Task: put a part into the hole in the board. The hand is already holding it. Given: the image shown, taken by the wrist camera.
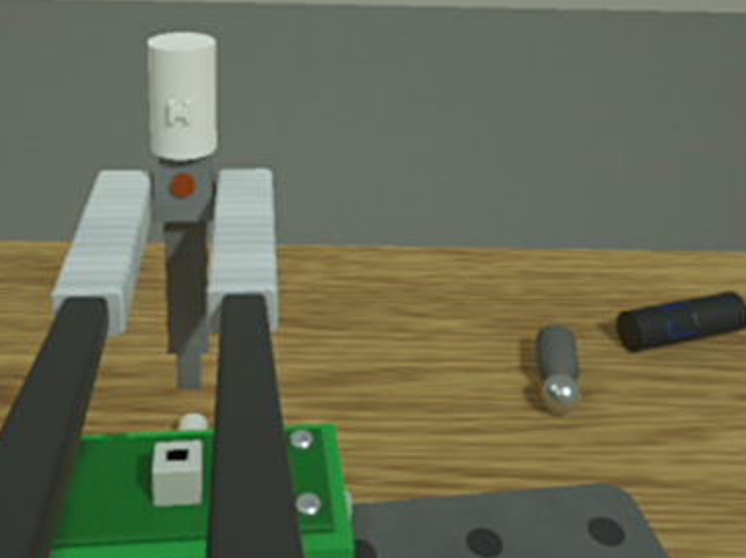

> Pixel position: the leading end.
[189, 384]
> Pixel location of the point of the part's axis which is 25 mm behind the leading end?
[186, 279]
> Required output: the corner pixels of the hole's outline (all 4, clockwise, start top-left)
[166, 449], [189, 448], [188, 460], [165, 461]
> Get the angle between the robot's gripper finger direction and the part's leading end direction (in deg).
90
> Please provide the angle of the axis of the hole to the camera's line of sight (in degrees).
49
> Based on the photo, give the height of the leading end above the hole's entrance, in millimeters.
24.6
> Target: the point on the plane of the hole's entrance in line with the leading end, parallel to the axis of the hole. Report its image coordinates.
[191, 479]
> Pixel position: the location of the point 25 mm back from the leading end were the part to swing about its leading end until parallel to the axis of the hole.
[186, 279]
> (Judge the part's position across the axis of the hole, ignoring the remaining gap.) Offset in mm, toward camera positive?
7.7 mm
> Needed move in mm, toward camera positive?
-7.7 mm
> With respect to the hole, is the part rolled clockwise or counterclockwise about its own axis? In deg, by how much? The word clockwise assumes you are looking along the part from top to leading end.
Can't tell exactly from this view: somewhere between 29 degrees clockwise and 3 degrees counterclockwise. A closer look or another angle would help.
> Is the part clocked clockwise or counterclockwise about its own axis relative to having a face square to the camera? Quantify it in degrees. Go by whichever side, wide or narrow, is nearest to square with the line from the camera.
Hard to tell from this view: somewhere between 18 degrees clockwise and 14 degrees counterclockwise. A closer look or another angle would help.
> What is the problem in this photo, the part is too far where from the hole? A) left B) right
B
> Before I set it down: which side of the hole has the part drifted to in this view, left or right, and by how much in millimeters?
Right, 3.0 millimeters
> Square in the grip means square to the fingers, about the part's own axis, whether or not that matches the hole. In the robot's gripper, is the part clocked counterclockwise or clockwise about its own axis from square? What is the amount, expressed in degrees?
Hard to tell from this view: probably between 21 degrees clockwise and 10 degrees counterclockwise. A closer look or another angle would help.
